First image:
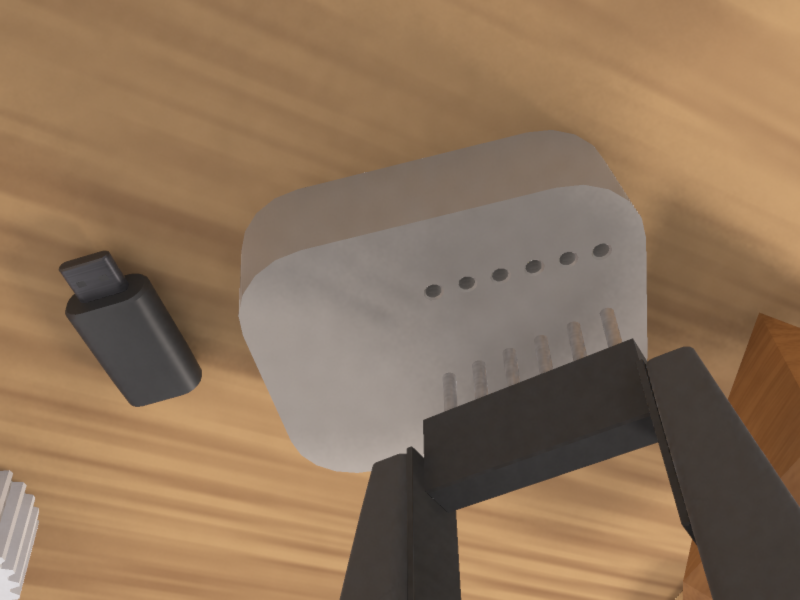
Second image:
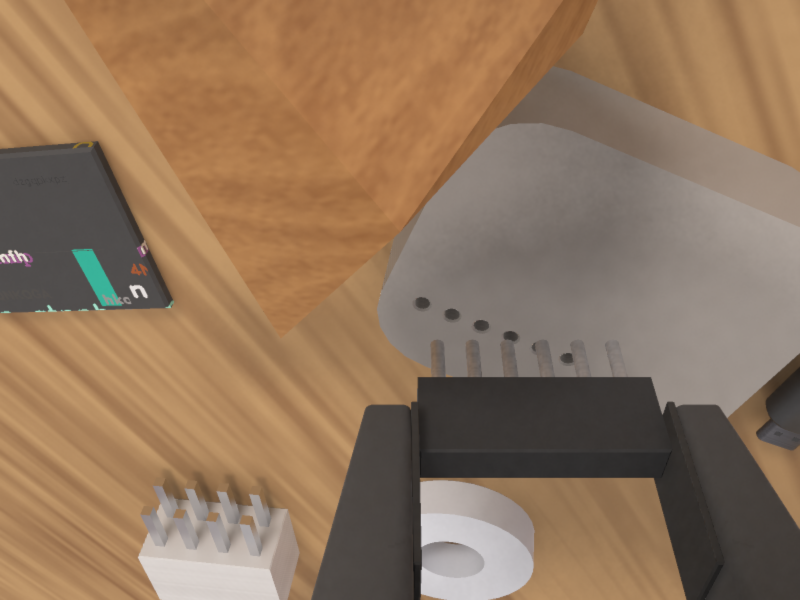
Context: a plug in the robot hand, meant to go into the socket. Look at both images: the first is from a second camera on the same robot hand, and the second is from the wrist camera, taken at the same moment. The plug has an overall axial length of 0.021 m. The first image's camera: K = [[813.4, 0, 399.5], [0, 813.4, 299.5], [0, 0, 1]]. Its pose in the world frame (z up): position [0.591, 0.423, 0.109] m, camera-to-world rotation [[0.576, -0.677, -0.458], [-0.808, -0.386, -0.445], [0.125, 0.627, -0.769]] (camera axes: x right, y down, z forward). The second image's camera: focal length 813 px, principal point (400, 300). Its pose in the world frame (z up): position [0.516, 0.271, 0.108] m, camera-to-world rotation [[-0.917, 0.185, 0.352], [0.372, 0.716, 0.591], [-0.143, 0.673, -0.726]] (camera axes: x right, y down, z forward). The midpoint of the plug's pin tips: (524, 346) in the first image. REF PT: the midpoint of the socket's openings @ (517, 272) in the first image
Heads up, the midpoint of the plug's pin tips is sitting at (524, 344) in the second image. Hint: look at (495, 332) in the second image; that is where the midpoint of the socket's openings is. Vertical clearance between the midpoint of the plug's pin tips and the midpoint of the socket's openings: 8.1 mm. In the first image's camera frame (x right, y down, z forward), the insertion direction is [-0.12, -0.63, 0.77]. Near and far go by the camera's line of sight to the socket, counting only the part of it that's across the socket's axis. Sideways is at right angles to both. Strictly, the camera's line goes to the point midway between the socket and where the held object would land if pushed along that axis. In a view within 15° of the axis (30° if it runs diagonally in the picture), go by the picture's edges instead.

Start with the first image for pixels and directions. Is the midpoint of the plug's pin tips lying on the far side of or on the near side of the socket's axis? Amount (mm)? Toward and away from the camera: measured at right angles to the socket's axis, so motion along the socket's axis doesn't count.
Far side, 6.9 mm

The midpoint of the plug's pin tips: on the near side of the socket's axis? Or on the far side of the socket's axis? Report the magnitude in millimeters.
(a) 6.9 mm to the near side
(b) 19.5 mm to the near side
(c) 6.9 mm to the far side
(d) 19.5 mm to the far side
c

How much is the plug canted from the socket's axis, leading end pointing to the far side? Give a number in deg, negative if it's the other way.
-1

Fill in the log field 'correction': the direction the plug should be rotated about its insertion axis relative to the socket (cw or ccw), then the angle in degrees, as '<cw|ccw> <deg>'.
cw 21

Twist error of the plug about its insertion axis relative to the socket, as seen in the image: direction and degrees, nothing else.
counterclockwise 21°

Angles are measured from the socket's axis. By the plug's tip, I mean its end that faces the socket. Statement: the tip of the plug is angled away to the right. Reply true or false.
true

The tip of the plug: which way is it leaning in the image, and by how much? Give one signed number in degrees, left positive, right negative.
-8°
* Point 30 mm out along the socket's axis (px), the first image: (576, 423)
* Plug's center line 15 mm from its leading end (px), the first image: (537, 428)
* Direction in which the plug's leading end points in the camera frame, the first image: [0.00, -0.68, 0.73]
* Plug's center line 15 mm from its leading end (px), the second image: (537, 426)
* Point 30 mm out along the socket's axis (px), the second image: (482, 492)
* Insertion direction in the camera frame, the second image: [0.14, -0.67, 0.73]
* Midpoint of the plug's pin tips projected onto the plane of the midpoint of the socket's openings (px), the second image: (526, 306)
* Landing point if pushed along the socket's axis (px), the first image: (512, 310)
